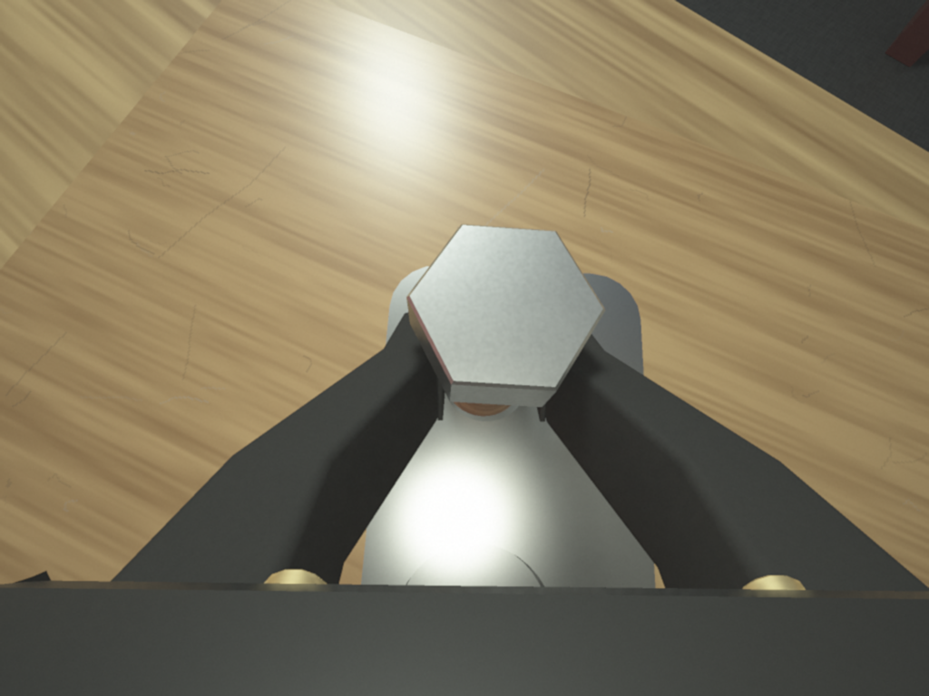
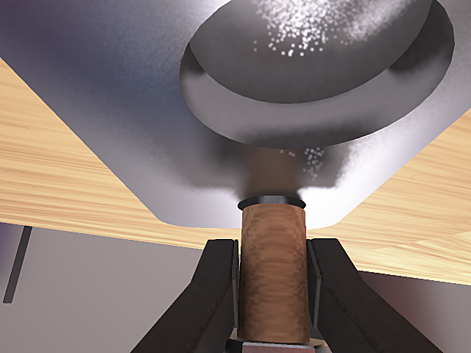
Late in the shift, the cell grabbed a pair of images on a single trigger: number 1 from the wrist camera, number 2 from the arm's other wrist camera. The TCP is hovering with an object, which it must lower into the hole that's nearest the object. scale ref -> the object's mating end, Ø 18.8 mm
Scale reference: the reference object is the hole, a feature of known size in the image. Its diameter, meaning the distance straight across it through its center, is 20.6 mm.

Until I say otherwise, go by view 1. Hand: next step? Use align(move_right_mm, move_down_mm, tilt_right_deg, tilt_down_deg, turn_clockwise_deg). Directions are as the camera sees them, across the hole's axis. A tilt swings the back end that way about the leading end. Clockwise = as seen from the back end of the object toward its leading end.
align(0.6, -0.1, -2, 0, 0)
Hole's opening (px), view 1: (485, 379)
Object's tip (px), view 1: (483, 377)
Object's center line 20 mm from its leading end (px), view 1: (490, 353)
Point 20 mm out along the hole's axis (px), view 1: (490, 355)
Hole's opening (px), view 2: (271, 206)
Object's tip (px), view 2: (273, 212)
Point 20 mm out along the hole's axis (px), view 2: (272, 275)
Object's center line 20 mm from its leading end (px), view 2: (273, 282)
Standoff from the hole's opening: 1.9 mm
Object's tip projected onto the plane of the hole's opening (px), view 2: (273, 206)
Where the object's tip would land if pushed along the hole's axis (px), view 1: (482, 379)
